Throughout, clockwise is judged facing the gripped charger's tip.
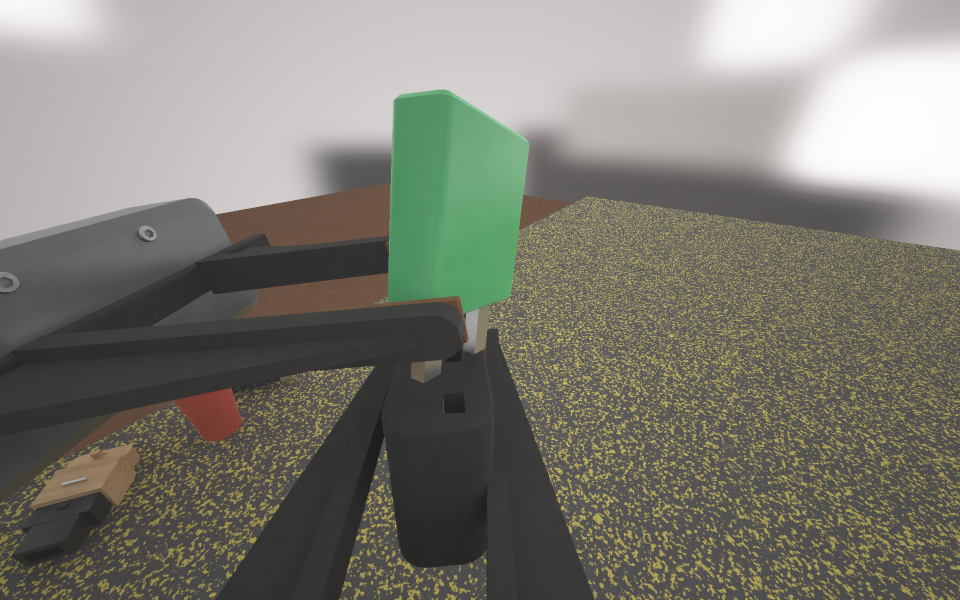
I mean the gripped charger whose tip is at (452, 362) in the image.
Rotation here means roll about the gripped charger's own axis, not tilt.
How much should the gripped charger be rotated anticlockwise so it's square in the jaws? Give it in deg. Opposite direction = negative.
-28
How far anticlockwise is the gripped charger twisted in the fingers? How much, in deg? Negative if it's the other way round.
28
